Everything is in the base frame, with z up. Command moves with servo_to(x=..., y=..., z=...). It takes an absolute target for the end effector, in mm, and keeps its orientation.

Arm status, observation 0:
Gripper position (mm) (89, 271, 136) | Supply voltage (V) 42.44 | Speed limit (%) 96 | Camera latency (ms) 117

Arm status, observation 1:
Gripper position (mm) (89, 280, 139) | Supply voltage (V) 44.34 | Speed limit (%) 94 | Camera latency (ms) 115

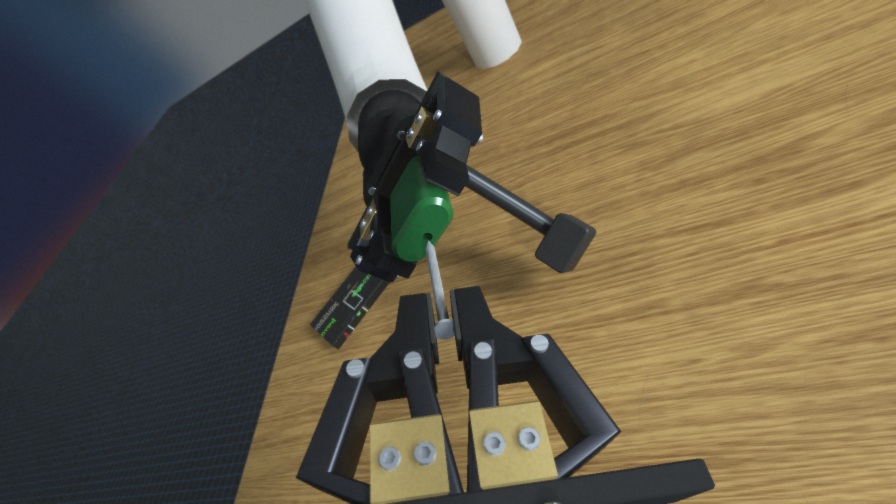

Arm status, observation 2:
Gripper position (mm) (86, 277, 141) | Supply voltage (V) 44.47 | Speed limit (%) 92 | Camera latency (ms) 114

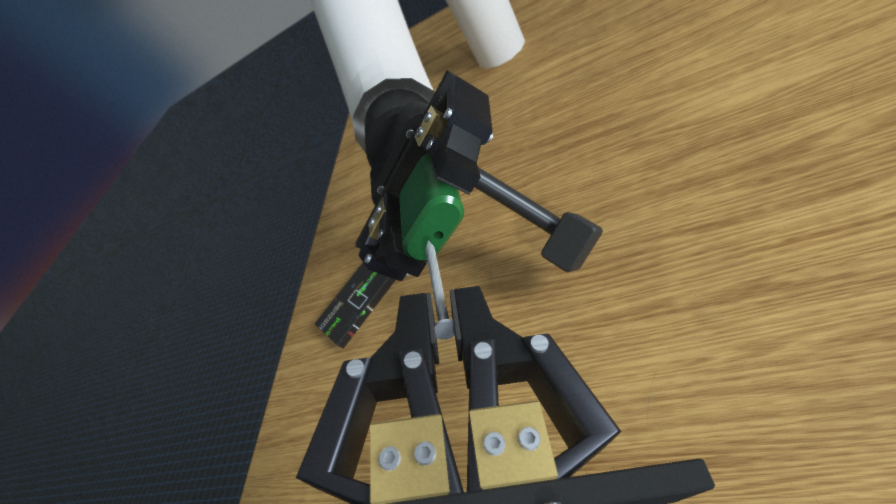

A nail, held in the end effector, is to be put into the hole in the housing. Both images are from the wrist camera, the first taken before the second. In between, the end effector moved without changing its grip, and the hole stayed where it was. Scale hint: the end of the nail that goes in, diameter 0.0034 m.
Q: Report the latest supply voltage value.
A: 44.47 V

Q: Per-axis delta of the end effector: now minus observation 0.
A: (-3, 6, 5)

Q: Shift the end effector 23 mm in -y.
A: servo_to(x=86, y=254, z=141)
